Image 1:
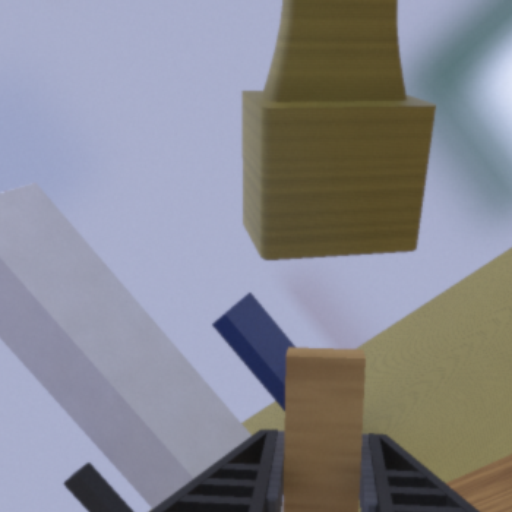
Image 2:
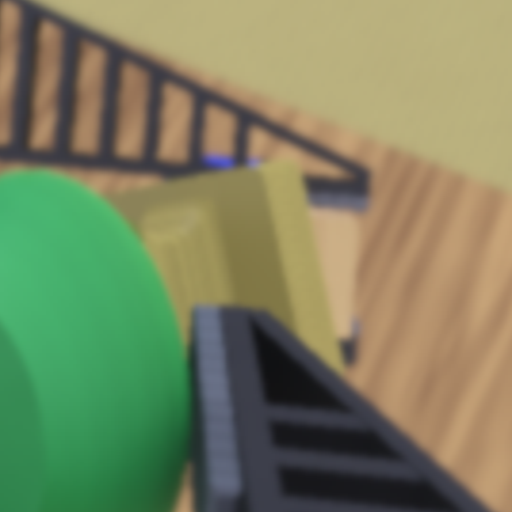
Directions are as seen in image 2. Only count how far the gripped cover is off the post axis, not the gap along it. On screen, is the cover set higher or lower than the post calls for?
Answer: higher
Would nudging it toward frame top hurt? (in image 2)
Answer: Yes
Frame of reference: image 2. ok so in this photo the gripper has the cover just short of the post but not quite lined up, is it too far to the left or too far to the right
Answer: too far to the left
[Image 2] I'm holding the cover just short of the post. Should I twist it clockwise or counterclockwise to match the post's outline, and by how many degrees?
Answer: Clockwise, 17 degrees.
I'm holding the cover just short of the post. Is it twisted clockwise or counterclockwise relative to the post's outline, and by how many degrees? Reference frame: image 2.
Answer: Counterclockwise, 17 degrees.
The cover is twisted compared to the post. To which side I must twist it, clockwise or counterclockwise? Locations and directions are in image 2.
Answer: Clockwise
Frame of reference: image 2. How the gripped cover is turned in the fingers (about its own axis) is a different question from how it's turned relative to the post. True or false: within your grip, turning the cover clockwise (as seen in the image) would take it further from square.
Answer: False
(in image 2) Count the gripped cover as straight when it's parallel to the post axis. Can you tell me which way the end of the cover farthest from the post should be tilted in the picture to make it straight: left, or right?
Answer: Right
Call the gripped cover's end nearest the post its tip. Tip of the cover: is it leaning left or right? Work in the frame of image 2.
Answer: Right.
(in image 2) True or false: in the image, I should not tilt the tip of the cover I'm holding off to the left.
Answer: False
